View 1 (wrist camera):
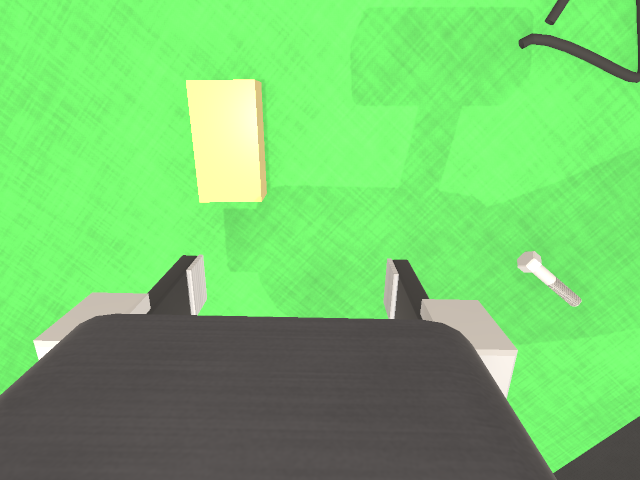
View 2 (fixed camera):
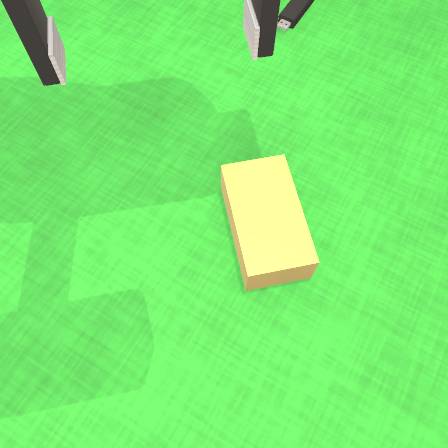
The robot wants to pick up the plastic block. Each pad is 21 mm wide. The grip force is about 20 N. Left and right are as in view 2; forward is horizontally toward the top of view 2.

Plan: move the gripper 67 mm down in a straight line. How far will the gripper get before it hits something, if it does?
All the way
